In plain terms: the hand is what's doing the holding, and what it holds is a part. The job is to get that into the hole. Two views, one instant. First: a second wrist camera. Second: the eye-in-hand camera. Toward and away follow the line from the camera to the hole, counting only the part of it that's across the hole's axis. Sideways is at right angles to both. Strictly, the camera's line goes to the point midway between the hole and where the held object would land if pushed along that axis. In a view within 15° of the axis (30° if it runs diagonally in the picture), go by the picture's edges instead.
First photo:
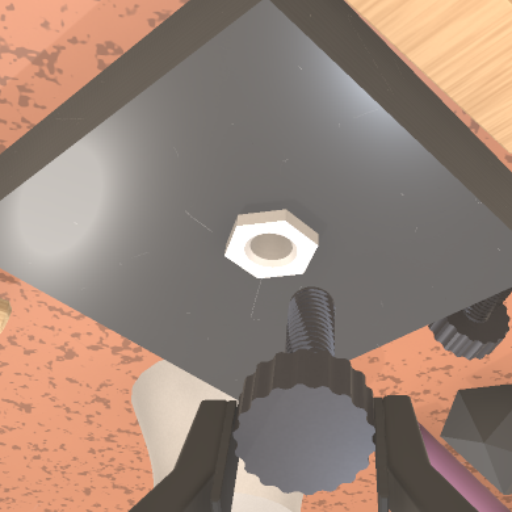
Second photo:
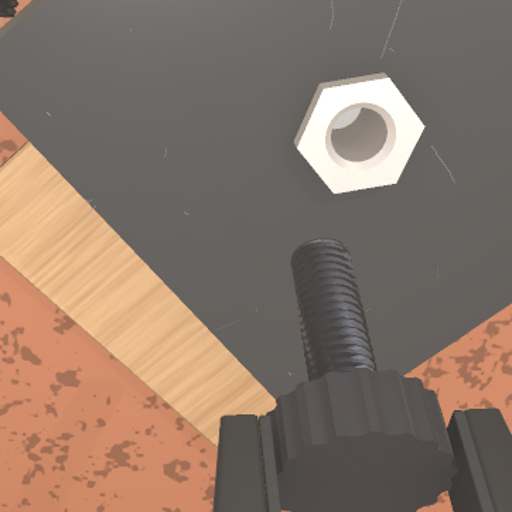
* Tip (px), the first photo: [312, 305]
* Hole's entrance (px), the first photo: [271, 250]
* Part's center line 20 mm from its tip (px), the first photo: [308, 365]
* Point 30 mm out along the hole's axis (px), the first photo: [261, 356]
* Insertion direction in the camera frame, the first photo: [0.01, -0.69, 0.72]
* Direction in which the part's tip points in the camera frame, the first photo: [0.00, -0.40, 0.92]
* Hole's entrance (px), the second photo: [360, 137]
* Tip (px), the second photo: [320, 257]
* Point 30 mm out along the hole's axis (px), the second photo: [406, 199]
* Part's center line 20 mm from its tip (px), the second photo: [339, 357]
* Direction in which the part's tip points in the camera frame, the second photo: [-0.03, -0.69, 0.72]
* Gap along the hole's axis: 25.0 mm
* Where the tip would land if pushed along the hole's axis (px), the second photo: [295, 199]
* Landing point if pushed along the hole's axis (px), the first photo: [315, 217]

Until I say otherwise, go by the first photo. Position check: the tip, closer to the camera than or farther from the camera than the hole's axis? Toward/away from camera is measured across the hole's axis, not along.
Closer

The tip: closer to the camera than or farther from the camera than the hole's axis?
Closer

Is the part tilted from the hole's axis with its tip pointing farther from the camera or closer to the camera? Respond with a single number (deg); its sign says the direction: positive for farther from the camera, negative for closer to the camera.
20.1

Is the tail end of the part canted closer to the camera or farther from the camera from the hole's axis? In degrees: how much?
20.1° closer

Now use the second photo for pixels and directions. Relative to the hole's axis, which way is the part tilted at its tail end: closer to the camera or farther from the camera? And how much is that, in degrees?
16.9° farther
